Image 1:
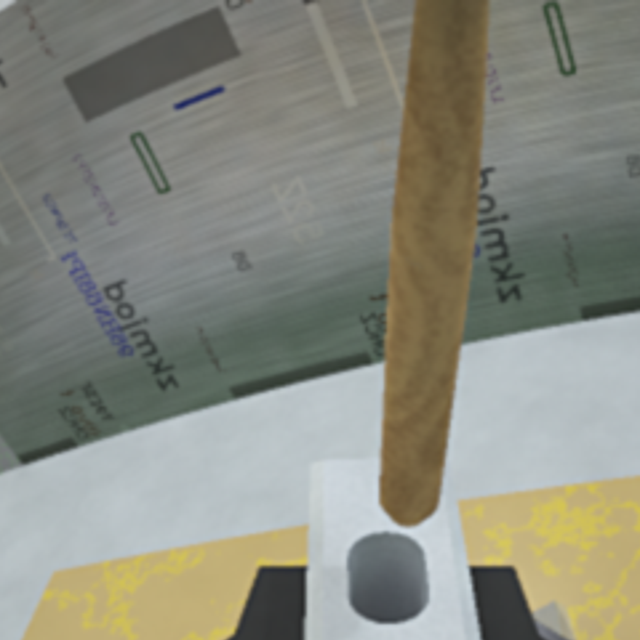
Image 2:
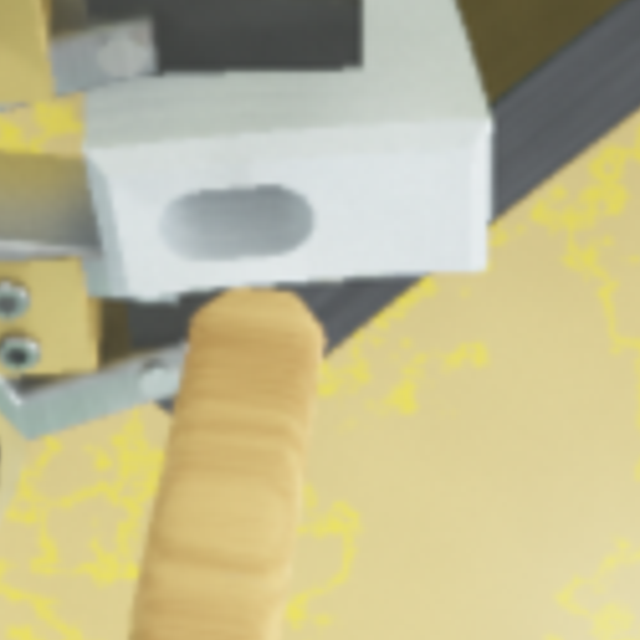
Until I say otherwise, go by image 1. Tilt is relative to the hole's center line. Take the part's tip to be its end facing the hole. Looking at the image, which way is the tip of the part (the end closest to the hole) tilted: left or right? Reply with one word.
left
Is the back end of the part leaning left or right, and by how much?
Right, 2.5°
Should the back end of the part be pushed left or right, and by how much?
Left, 2.5°
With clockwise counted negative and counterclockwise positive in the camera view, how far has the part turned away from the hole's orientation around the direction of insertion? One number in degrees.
-6.5°
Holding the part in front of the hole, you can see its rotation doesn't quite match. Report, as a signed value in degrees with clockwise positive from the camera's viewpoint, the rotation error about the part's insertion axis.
+6.5 degrees
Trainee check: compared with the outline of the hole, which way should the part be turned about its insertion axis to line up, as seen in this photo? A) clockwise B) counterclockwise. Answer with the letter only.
B
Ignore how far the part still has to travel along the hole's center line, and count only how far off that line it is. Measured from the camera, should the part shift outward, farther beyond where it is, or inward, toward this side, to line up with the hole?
Inward
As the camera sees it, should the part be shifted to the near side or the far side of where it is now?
the near side
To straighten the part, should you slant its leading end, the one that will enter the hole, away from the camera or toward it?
toward
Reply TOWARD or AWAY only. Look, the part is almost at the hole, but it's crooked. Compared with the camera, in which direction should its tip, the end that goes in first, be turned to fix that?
TOWARD
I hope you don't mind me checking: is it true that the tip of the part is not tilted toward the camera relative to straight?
Yes
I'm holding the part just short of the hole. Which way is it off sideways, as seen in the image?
Right.
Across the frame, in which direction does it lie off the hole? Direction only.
right
